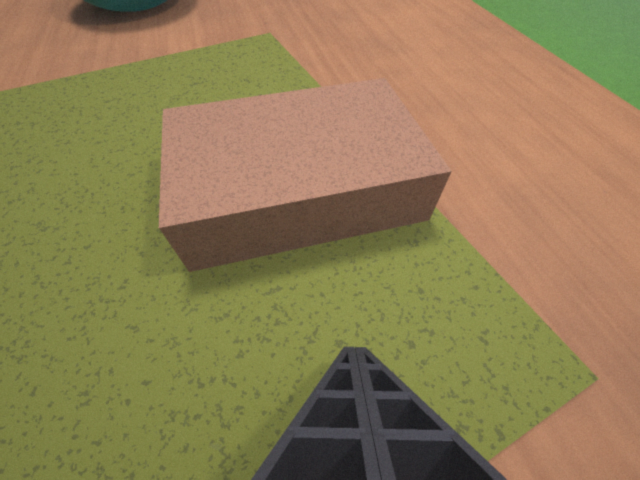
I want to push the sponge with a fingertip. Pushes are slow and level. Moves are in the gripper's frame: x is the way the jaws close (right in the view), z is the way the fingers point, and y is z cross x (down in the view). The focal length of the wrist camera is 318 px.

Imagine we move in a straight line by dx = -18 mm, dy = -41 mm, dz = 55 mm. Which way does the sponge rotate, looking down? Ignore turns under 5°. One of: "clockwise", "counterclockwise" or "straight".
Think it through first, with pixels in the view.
The push goes from [353, 362] to [304, 195].
In the view, it goes mostly up.
The center of mass is at [297, 165]. Projected to the push's height, it's at [297, 176].
The push's line passes through the center of mass.
Pushing up, through the center of mass, slides it with almost no turn.
Answer: straight

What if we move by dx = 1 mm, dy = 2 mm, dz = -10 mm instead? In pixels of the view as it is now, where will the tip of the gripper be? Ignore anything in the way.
[361, 394]

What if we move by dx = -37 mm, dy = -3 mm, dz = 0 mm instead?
[231, 352]
